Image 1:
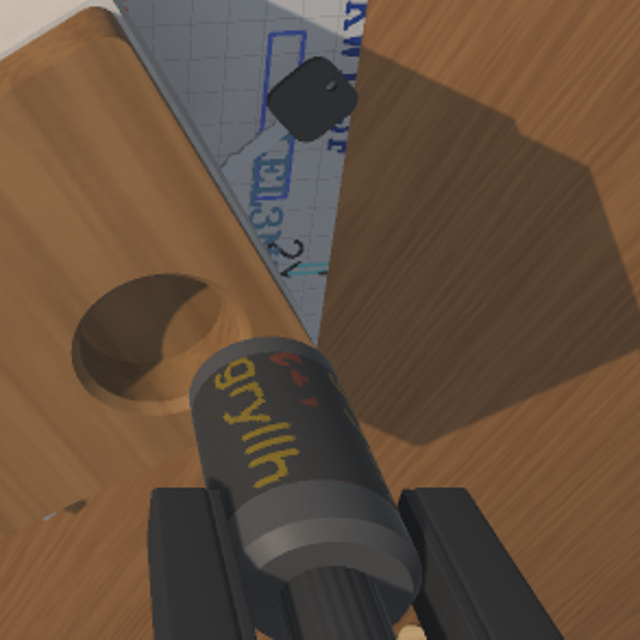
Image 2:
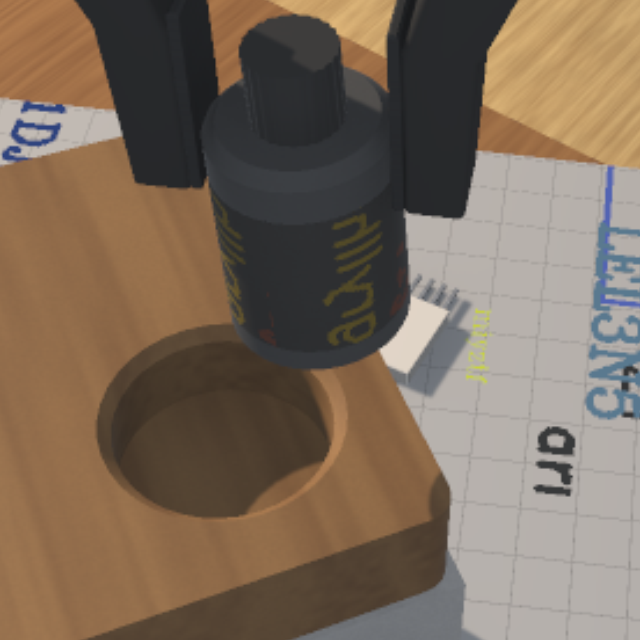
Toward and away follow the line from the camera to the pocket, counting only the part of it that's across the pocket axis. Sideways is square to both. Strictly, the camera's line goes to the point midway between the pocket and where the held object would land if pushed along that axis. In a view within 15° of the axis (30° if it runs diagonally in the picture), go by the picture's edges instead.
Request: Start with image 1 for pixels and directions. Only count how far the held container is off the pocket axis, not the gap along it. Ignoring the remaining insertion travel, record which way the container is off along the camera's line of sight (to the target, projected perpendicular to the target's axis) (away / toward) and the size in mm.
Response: Toward, 2.2 mm

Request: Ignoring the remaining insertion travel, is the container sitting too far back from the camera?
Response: No.

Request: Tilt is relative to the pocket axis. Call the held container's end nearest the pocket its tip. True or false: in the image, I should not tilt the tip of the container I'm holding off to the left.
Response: False

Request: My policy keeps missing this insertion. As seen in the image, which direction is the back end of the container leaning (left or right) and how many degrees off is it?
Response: Left, 4 degrees

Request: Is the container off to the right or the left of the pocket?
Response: It's off to the right.
